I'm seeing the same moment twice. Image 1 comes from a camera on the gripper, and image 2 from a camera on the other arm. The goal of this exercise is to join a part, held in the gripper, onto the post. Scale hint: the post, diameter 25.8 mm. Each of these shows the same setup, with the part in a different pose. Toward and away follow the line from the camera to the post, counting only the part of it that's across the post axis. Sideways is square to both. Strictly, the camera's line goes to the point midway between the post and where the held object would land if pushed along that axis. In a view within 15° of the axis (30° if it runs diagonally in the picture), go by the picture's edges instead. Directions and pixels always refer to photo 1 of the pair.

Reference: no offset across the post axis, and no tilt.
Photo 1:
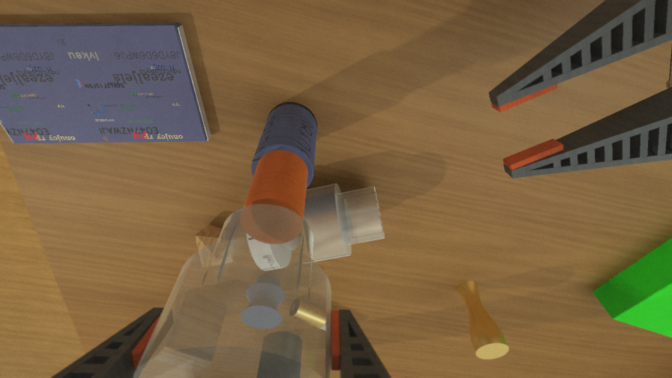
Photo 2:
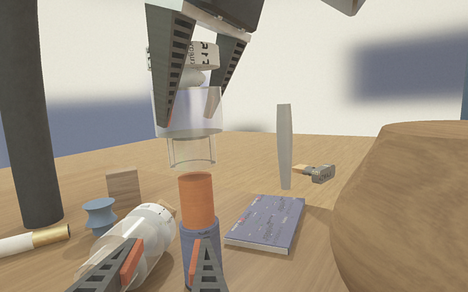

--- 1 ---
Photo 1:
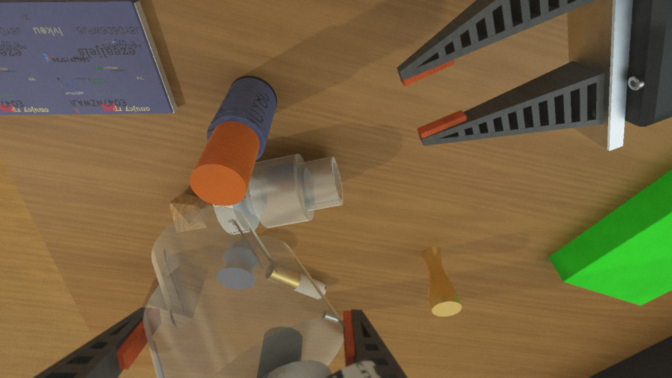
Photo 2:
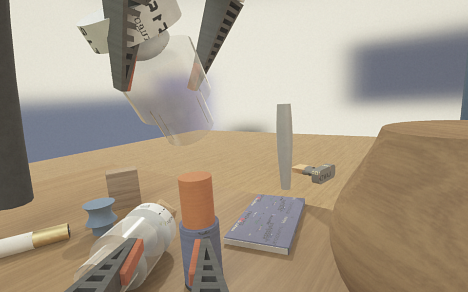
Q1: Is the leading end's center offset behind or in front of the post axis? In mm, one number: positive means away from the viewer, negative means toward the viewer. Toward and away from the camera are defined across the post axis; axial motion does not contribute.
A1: -5
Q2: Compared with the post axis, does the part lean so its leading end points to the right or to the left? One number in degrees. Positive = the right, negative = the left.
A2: -30.3
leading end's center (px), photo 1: (204, 244)

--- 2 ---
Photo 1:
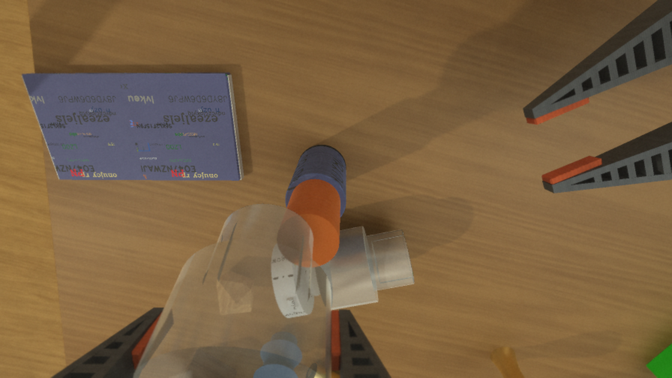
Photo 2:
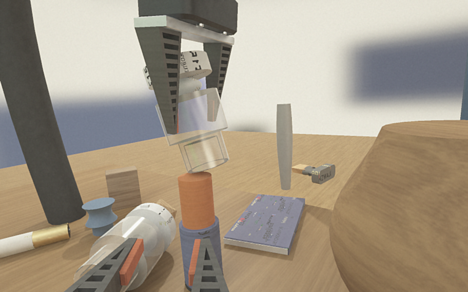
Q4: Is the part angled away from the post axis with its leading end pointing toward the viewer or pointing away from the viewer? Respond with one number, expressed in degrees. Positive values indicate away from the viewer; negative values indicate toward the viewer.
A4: -12.4
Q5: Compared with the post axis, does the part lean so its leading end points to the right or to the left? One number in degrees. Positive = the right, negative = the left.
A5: -5.9
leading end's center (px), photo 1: (268, 238)

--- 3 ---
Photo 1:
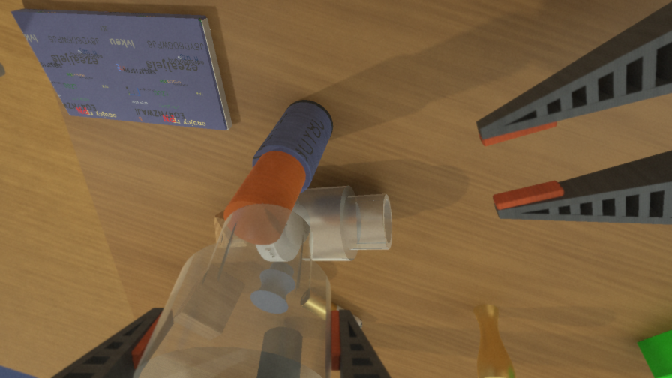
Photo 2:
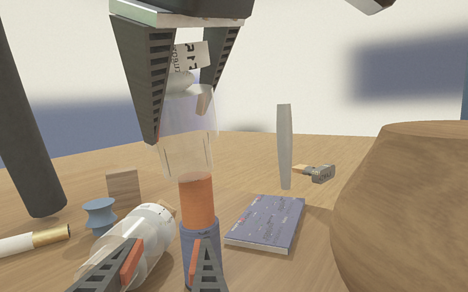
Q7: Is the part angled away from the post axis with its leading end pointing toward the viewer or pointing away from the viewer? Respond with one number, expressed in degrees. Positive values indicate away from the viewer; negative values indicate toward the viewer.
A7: 7.8
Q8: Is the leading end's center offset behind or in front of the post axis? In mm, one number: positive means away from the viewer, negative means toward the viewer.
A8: -7
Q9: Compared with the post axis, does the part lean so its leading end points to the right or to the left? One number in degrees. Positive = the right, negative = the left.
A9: -9.7
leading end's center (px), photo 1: (268, 238)

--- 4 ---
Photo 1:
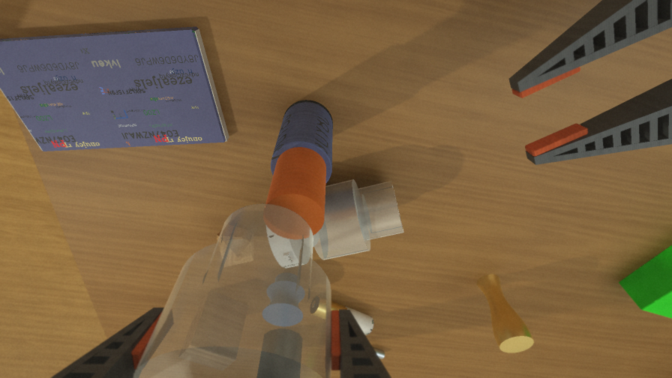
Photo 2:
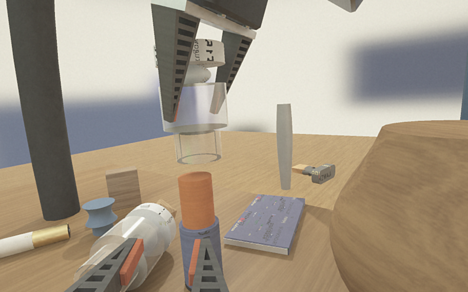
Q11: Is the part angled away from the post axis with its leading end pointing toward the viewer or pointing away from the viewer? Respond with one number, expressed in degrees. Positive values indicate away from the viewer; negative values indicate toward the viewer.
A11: 0.2
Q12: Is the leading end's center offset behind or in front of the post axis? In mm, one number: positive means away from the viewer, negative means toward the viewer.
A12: 2
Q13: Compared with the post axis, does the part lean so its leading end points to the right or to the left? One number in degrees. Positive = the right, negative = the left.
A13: -0.5
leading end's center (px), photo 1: (268, 238)
